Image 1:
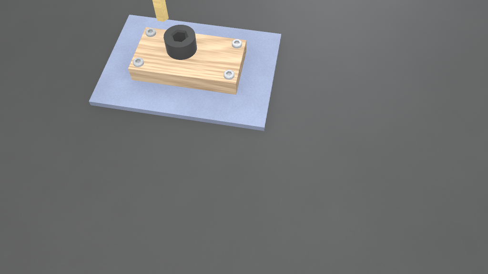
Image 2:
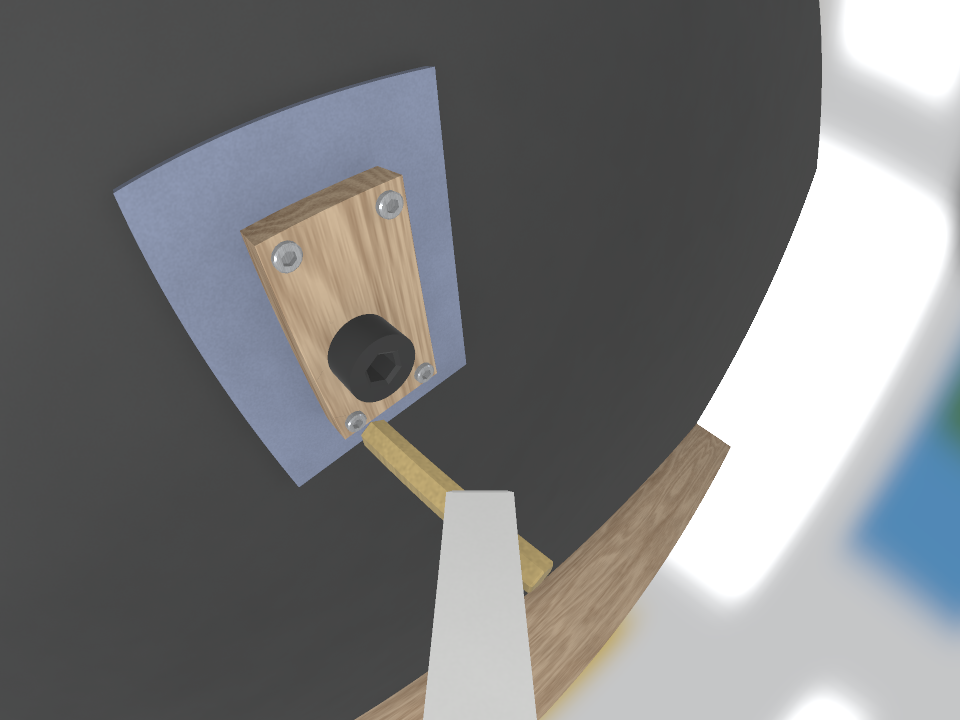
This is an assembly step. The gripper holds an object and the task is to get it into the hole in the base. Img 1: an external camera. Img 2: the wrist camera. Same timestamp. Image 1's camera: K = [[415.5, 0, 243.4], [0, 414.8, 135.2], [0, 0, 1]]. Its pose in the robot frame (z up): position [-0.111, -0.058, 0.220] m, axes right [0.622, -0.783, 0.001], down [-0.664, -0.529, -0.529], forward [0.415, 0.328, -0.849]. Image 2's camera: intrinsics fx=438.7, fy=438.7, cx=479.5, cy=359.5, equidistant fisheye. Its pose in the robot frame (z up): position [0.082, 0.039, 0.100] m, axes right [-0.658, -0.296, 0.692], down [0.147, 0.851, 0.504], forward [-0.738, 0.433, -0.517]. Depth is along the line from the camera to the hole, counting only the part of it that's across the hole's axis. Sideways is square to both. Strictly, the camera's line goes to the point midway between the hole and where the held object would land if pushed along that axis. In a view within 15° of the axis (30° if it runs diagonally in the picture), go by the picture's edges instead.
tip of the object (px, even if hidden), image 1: (162, 17)
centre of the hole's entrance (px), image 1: (179, 35)
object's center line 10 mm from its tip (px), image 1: (159, 6)
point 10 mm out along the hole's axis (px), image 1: (177, 24)
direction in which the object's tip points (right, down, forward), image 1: [-0.01, 0.49, 0.87]
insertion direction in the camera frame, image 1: [0.00, 0.53, 0.85]
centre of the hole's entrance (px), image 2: (383, 369)
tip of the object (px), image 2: (372, 431)
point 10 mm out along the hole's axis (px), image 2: (407, 390)
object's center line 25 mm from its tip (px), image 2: (435, 489)
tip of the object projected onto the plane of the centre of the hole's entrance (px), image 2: (365, 422)
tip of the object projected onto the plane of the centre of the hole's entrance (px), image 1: (163, 22)
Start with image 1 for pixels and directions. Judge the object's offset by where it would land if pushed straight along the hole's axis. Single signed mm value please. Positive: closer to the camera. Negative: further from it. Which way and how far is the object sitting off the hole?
-15
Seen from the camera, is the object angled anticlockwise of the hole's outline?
No
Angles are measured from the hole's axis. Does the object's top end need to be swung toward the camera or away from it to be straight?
The top end needs to be swung away from the camera.
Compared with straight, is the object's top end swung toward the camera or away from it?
The top end is swung toward the camera.
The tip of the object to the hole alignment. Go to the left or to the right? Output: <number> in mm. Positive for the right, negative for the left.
8
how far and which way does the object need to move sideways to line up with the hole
8 mm right
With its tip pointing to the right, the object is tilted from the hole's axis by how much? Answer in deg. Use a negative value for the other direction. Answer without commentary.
0
